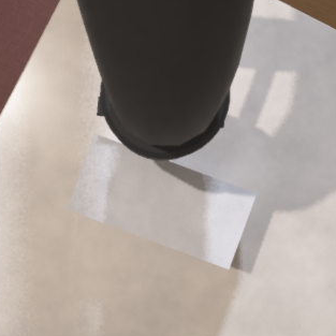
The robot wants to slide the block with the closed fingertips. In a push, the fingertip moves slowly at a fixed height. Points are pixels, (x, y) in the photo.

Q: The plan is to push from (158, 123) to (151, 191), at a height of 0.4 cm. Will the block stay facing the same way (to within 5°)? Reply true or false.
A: false
